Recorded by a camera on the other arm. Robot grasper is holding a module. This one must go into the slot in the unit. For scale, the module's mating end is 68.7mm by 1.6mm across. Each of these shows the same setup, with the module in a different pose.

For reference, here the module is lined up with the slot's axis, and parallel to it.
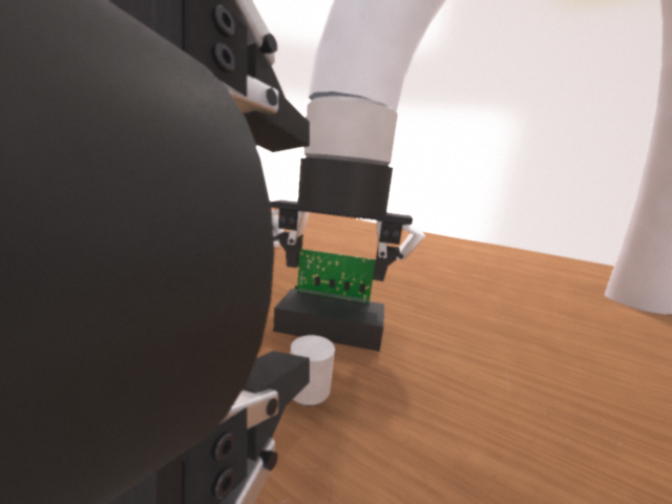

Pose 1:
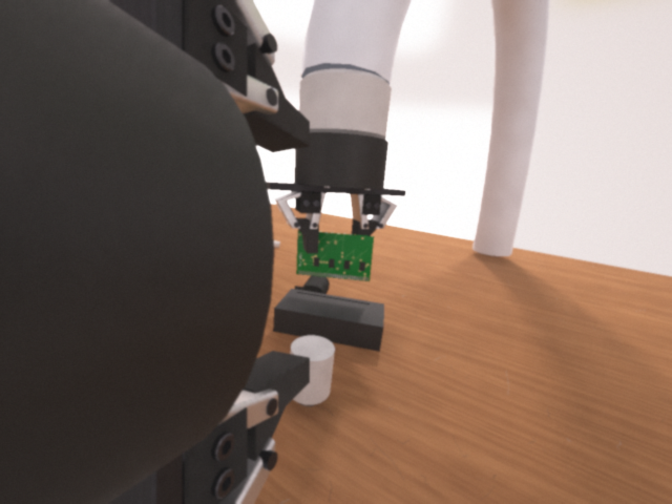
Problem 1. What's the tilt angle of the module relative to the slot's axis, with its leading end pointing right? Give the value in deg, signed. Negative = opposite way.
2

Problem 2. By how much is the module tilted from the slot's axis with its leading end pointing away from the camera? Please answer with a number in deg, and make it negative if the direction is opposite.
-1

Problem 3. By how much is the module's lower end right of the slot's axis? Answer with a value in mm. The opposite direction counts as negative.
-1.9
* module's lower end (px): (332, 277)
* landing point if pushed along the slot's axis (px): (330, 295)
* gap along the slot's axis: 18.4 mm

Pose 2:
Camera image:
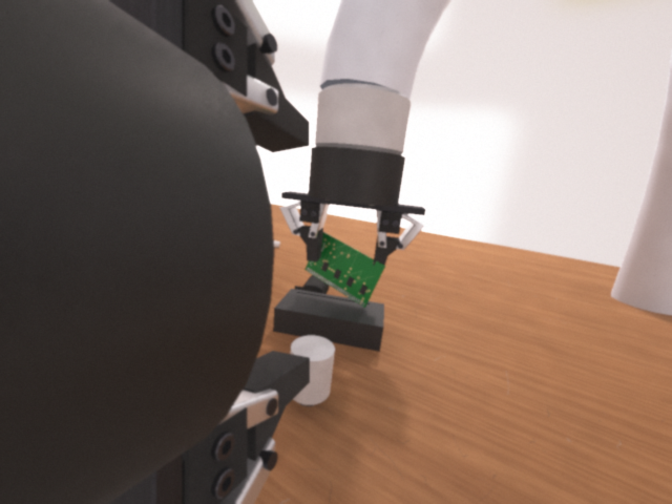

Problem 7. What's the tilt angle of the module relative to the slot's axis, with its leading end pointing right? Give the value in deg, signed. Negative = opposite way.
-17

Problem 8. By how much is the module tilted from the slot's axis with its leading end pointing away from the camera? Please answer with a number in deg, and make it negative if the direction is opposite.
1

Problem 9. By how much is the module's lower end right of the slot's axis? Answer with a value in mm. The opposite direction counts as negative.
0.0
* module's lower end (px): (333, 287)
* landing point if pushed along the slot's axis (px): (332, 297)
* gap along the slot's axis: 10.1 mm

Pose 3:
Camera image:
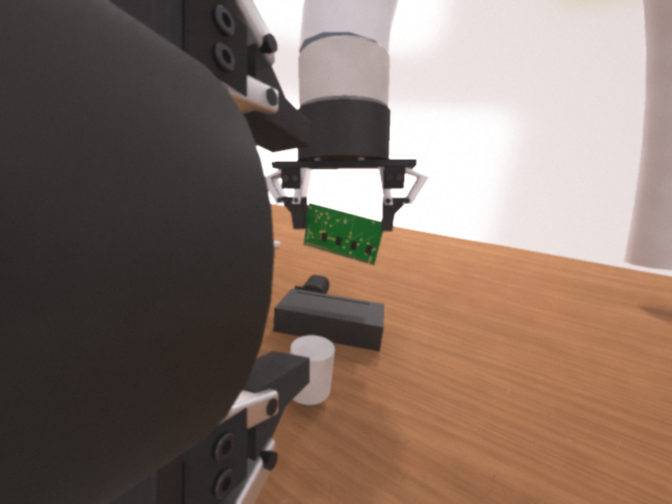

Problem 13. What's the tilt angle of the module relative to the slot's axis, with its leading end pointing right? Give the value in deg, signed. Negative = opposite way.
-4

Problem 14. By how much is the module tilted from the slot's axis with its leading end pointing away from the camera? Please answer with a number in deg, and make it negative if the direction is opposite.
13

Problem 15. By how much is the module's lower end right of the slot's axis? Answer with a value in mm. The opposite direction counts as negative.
1.0
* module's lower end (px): (338, 254)
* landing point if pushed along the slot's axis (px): (333, 294)
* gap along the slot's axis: 40.0 mm

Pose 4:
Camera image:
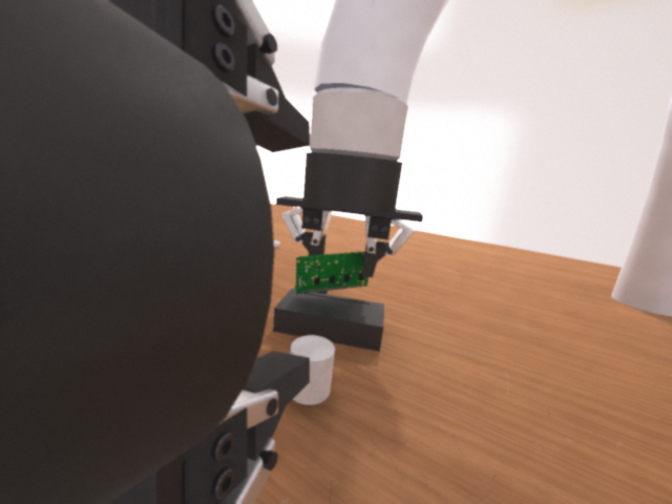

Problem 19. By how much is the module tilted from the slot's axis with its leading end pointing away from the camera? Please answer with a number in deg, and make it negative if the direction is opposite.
21

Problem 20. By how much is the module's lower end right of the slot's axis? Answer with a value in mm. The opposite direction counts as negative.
-0.9
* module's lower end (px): (332, 289)
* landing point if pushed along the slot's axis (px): (331, 296)
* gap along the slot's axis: 6.5 mm

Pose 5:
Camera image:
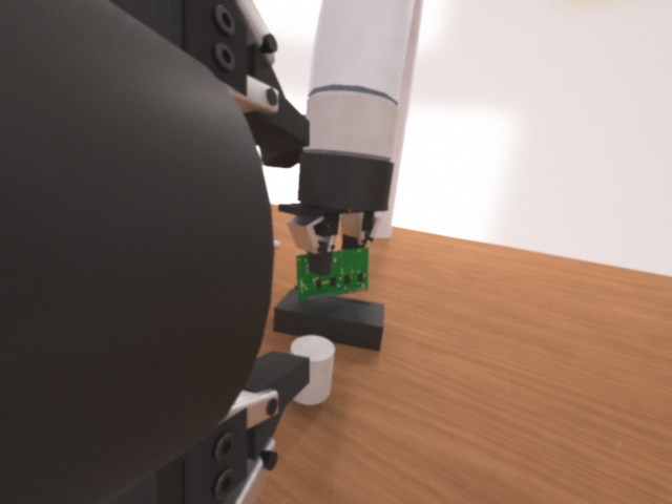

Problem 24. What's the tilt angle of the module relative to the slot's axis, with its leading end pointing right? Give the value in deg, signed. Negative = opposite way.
6

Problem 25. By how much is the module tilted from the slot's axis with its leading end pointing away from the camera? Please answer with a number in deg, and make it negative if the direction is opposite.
-1

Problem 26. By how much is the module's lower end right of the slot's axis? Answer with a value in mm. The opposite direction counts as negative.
1.4
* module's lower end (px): (334, 295)
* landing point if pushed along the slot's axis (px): (333, 299)
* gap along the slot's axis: 3.8 mm

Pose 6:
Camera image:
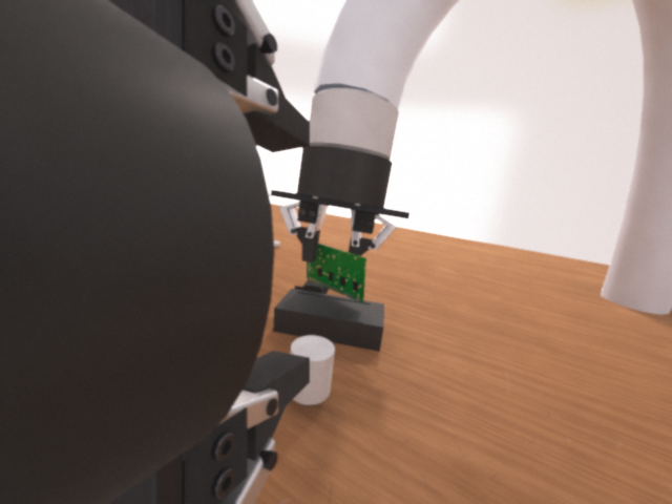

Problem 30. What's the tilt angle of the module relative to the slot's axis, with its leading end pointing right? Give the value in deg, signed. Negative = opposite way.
5

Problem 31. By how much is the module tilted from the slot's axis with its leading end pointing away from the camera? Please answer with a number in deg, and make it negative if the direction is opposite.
6

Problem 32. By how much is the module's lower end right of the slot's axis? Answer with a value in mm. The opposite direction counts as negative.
-0.2
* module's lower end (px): (333, 290)
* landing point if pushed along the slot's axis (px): (332, 296)
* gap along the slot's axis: 6.4 mm

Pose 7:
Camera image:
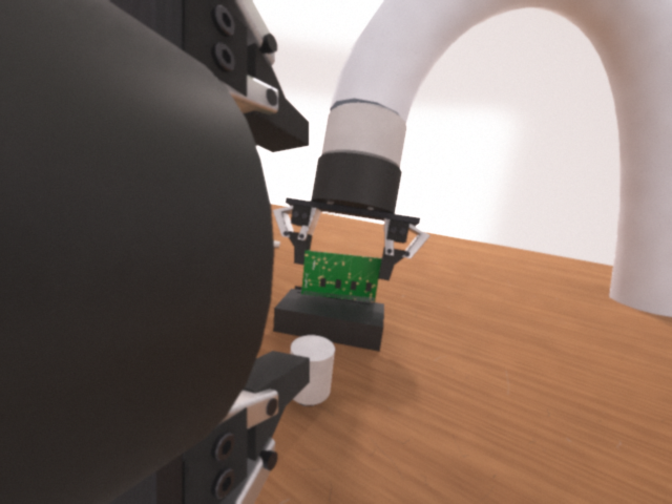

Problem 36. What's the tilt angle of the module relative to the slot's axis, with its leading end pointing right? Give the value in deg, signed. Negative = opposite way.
-1

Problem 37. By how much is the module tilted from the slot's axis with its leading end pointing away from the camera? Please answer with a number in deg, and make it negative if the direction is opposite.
-1

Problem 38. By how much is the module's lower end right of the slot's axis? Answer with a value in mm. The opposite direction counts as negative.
5.3
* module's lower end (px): (338, 297)
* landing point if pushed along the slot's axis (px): (338, 299)
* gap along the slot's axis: 1.1 mm
